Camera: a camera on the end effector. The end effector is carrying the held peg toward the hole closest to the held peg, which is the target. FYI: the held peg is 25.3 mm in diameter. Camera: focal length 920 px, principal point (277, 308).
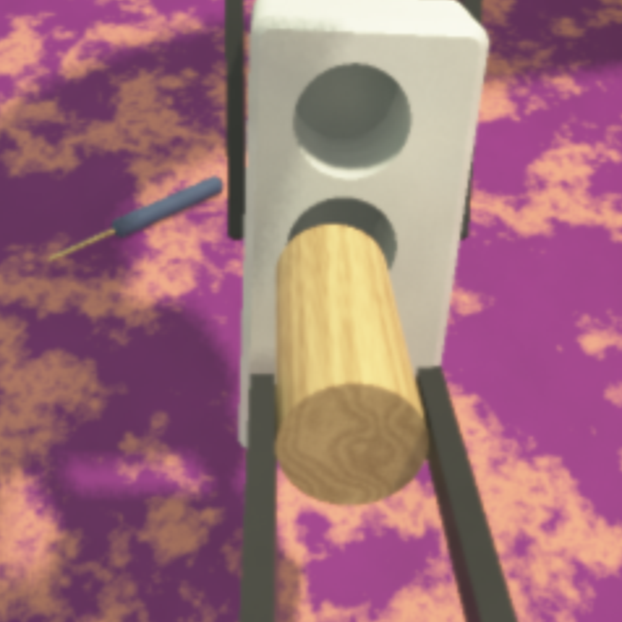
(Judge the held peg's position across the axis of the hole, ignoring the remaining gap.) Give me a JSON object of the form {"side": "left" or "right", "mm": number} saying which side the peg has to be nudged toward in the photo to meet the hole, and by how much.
{"side": "right", "mm": 3.3}

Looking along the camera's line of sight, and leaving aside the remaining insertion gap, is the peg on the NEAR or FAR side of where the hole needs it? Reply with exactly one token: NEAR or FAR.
FAR

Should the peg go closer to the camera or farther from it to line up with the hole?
Closer

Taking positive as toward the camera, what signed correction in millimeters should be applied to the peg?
+2.1 mm
